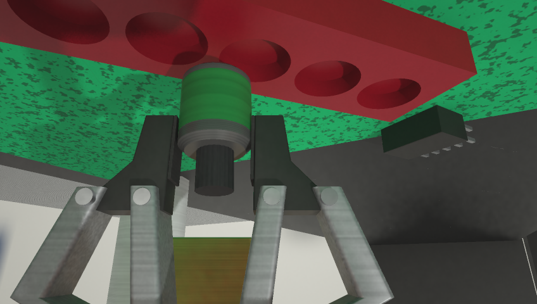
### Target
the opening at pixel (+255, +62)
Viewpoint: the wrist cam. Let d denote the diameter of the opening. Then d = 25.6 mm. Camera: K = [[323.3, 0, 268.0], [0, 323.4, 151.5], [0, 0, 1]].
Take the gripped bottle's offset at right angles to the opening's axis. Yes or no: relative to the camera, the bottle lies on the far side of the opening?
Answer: No
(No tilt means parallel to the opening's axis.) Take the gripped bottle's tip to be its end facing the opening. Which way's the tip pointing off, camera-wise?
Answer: Away from the camera.
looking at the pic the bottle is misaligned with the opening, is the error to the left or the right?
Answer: to the left
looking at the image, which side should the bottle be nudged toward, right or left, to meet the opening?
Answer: right
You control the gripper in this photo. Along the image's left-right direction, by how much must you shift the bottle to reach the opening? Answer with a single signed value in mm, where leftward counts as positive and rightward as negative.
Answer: -12.6 mm
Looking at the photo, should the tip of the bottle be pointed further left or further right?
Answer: It should be pointed further right.
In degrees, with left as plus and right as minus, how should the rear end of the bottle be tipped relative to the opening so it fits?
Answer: +2°
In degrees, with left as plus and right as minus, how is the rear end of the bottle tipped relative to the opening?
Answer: -2°
